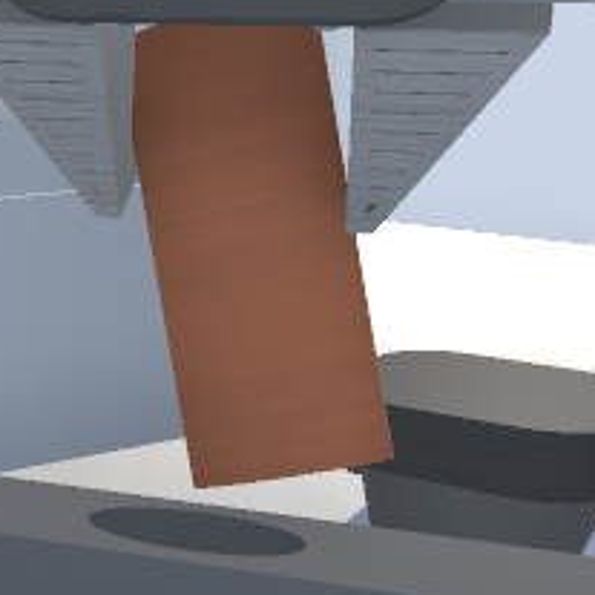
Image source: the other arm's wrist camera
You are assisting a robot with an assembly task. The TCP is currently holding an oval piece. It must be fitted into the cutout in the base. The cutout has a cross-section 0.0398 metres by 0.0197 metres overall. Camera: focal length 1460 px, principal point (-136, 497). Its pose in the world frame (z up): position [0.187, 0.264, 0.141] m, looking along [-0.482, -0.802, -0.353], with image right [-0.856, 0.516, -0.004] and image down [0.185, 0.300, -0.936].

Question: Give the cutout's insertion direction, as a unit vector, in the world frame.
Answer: [0.00, 0.00, -1.00]
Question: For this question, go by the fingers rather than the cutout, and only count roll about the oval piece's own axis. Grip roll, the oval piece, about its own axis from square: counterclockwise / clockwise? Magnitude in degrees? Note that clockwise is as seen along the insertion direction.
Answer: Clockwise, 2°
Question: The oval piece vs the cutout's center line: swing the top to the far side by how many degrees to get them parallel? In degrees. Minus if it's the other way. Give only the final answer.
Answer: -14
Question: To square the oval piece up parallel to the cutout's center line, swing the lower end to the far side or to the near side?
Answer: Far side
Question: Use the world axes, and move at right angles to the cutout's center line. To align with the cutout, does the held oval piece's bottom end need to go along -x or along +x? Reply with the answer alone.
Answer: +x
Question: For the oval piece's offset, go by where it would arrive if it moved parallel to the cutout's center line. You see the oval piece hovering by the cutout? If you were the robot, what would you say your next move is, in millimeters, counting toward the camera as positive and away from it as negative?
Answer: +13 mm
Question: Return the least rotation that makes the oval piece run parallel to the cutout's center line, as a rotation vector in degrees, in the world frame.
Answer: [-20, 0, 0]
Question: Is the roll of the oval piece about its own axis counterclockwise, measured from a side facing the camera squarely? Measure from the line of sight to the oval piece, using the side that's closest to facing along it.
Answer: No
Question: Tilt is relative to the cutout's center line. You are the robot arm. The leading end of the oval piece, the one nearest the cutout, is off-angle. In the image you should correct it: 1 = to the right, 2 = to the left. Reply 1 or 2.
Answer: 2
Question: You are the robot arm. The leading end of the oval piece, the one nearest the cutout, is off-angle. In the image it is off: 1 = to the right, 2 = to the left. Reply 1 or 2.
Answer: 1
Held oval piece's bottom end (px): (291, 473)
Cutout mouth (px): (194, 530)
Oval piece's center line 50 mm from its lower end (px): (244, 207)
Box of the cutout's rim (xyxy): [87, 507, 305, 556]
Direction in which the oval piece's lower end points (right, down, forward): [0.19, 0.98, 0.05]
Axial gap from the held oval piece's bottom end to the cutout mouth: 0.8 cm
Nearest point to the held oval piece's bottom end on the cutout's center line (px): (197, 489)
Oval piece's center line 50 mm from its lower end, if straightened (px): (319, 202)
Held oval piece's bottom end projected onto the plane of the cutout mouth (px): (287, 513)
